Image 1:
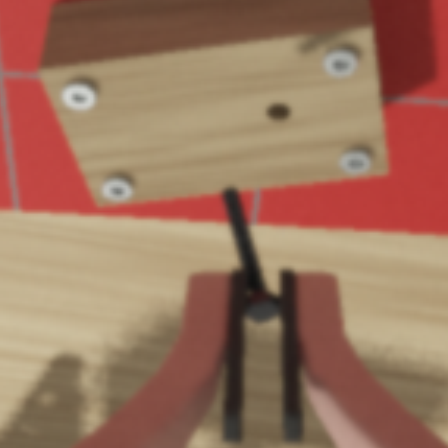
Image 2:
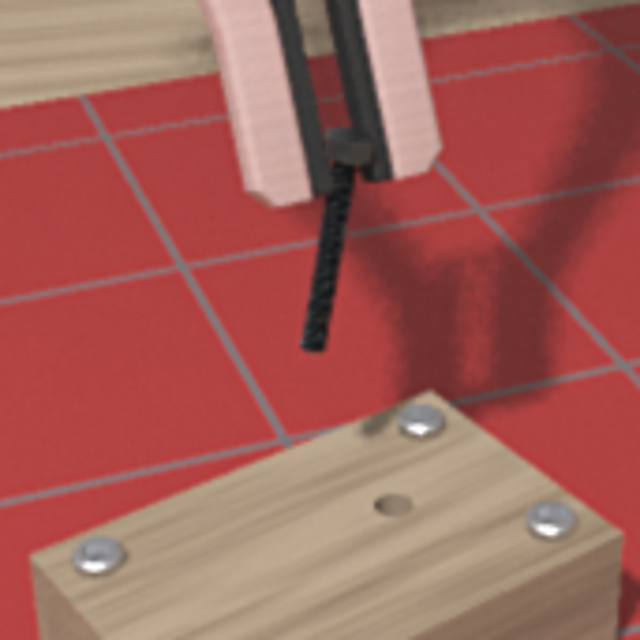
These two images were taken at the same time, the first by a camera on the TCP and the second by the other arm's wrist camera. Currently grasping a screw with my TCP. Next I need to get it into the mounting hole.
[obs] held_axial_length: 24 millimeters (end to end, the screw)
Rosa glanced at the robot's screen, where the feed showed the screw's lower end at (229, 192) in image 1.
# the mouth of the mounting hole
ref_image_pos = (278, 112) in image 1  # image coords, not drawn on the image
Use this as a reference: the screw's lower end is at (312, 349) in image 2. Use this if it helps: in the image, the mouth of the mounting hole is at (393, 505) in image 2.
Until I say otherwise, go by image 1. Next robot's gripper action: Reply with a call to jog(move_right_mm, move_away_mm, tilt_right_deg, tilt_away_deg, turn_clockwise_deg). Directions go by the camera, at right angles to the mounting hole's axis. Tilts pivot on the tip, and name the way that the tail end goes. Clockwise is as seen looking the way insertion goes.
jog(7.8, 3.2, -13, 3, 0)
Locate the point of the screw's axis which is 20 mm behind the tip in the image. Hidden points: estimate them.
(258, 291)
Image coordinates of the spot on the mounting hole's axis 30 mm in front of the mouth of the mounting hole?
(280, 252)
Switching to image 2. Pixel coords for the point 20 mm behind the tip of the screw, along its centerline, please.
(343, 171)
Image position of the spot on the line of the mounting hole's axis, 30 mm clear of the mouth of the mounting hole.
(392, 271)
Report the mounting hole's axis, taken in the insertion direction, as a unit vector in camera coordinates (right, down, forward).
[0.03, 0.87, 0.50]
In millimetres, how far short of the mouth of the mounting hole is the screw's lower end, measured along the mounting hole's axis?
20.9 mm
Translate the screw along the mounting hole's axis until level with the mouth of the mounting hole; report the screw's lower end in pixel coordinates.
(317, 508)
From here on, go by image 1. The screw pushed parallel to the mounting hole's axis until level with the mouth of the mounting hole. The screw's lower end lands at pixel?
(232, 98)
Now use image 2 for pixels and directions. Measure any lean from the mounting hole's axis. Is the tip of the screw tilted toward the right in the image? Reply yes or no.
no
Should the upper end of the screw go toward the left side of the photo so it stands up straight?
Yes
